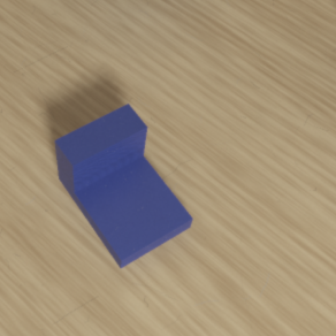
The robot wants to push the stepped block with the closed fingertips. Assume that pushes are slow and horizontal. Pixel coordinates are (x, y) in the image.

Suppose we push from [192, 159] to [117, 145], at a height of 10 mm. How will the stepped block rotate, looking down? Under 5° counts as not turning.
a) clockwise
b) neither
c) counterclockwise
c
